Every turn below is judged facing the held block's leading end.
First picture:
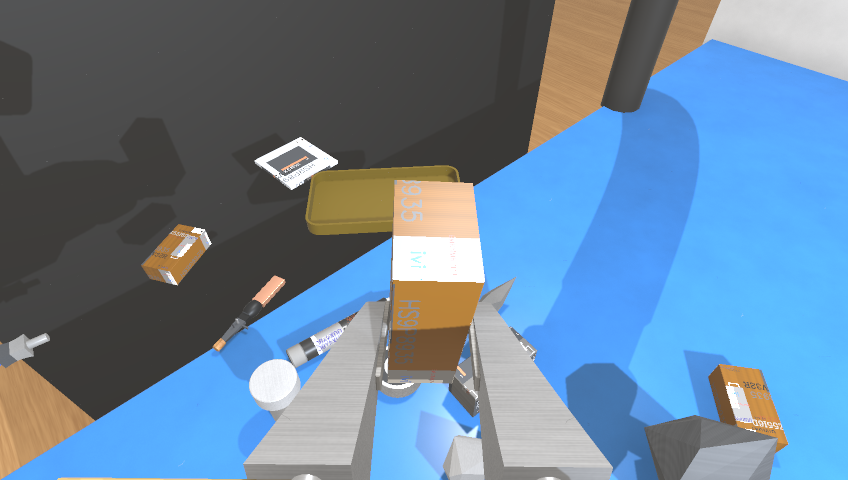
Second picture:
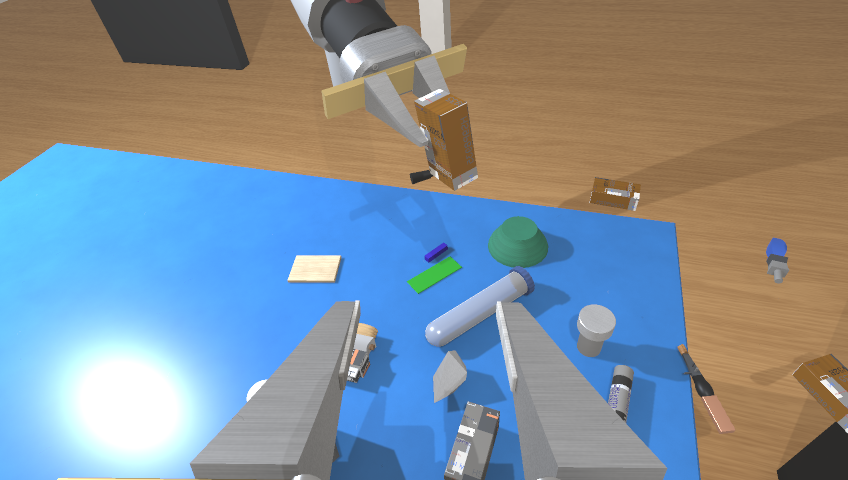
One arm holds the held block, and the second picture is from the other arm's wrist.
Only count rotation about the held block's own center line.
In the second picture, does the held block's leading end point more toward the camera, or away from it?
toward

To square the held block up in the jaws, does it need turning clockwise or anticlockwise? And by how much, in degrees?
4.8 degrees clockwise

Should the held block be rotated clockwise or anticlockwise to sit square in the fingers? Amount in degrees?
4.8 degrees clockwise
